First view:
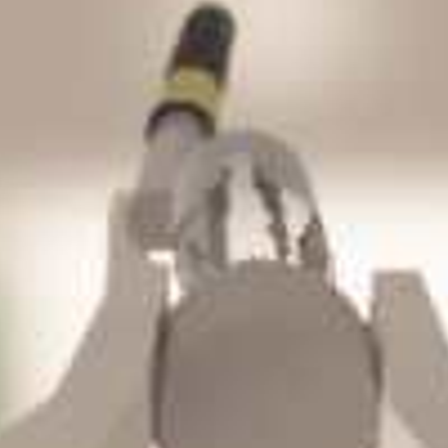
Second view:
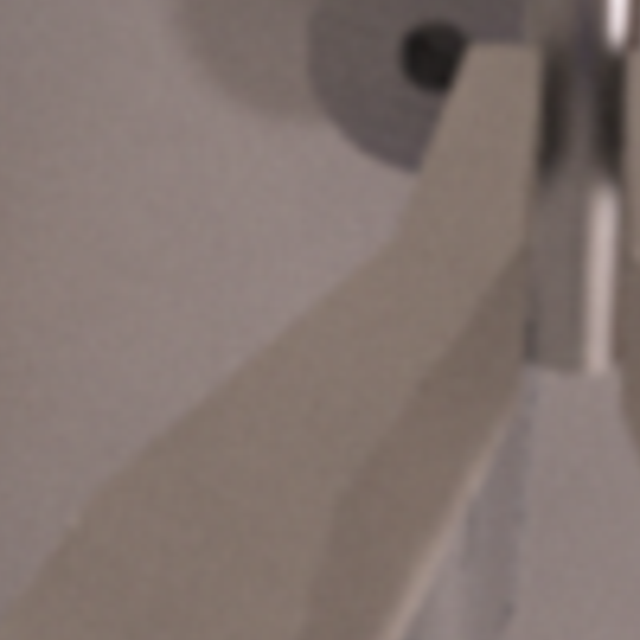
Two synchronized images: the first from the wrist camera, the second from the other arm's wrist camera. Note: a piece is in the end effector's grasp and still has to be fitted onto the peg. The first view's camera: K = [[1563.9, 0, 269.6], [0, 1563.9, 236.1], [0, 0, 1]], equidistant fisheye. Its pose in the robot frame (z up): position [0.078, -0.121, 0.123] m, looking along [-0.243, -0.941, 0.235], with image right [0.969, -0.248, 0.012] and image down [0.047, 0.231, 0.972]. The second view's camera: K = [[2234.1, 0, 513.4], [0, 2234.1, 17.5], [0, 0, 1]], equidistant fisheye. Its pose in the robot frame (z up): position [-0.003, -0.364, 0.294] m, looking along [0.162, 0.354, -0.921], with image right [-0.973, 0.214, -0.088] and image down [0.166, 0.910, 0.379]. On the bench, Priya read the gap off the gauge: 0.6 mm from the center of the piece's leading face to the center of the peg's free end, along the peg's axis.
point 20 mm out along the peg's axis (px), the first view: (143, 279)
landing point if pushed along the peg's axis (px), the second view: (430, 319)
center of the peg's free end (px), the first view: (158, 221)
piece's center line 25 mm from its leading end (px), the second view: (406, 623)
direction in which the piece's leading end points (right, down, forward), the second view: [0.09, -0.94, -0.32]
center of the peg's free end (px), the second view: (572, 348)
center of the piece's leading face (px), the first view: (243, 197)
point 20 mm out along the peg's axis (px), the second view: (561, 596)
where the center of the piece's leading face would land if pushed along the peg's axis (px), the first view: (243, 195)
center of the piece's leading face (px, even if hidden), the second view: (429, 327)
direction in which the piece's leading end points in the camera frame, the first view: [-0.05, -0.30, 0.95]
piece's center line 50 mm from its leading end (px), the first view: (262, 359)

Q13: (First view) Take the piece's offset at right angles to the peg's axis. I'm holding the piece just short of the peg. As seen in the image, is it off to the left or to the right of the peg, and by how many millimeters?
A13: To the right, 9 mm

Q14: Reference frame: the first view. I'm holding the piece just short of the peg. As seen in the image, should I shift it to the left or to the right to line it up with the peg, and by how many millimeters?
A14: To the left, 9 mm

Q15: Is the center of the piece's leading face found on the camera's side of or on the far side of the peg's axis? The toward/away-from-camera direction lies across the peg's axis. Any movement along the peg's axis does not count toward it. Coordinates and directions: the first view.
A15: camera's side

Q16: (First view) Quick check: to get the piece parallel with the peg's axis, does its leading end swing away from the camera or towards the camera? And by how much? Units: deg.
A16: towards, 1°

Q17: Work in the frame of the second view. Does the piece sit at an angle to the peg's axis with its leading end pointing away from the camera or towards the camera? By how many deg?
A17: towards, 1°

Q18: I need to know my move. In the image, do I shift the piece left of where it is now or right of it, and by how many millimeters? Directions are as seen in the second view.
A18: Right of it, 10 mm

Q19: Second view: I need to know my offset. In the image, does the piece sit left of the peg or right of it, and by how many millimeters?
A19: Left of it, 10 mm
